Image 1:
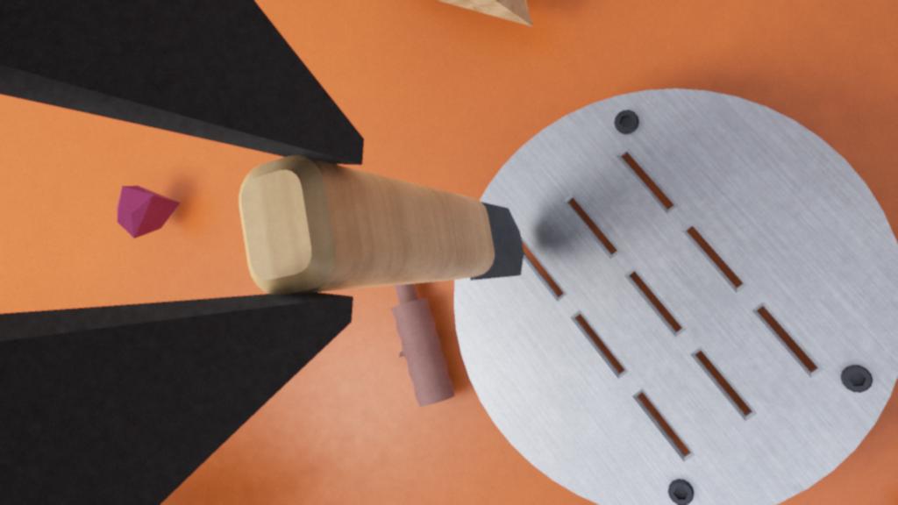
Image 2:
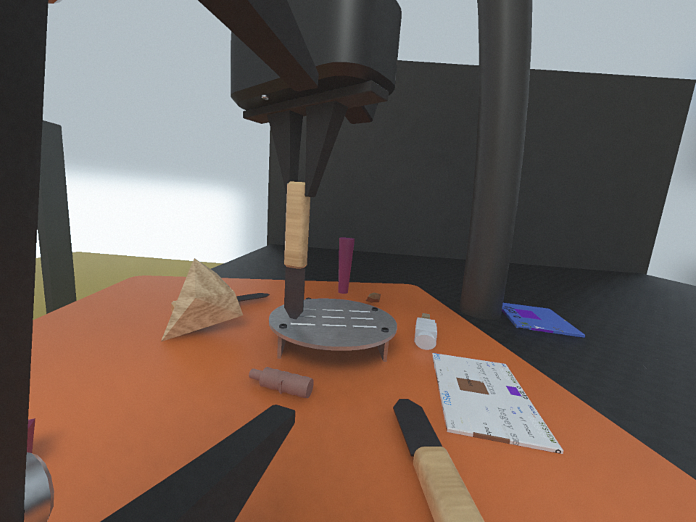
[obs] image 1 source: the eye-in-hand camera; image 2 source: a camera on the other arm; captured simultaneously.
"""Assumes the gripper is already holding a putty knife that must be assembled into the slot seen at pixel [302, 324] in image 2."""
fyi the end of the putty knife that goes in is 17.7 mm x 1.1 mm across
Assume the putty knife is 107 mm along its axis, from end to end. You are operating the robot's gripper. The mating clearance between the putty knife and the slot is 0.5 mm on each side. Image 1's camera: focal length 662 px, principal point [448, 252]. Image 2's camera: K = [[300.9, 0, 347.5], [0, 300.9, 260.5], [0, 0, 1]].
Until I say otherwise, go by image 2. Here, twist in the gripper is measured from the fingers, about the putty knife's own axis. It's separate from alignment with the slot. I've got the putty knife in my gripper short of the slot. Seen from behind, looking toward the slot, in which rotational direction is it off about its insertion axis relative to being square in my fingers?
Counter-clockwise
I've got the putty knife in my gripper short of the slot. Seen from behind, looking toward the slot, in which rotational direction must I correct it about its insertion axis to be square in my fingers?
Clockwise
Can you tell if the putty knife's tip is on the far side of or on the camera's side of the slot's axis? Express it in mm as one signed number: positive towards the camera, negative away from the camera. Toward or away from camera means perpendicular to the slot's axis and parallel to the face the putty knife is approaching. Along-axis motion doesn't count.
-1.9
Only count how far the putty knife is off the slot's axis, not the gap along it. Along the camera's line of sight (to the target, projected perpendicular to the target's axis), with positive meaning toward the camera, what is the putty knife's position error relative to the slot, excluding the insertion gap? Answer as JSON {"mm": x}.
{"mm": -1.9}
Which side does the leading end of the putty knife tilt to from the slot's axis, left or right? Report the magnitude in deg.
0.0°
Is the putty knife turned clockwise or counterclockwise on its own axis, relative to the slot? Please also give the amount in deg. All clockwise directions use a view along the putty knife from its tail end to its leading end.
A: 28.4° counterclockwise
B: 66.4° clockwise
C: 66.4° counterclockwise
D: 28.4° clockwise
D
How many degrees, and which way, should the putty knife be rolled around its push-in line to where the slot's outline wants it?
28.4° counterclockwise.
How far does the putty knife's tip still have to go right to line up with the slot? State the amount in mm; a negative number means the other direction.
7.9
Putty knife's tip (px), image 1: [521, 242]
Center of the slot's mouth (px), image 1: [539, 268]
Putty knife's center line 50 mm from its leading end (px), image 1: [452, 237]
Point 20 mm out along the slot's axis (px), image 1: [518, 270]
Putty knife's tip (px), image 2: [293, 318]
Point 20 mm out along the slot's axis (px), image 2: [304, 300]
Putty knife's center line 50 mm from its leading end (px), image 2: [295, 257]
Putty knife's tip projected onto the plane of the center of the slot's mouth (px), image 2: [292, 323]
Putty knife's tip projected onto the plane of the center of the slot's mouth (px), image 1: [525, 242]
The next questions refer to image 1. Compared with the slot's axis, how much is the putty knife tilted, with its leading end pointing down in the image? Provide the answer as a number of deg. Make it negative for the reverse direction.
0.0
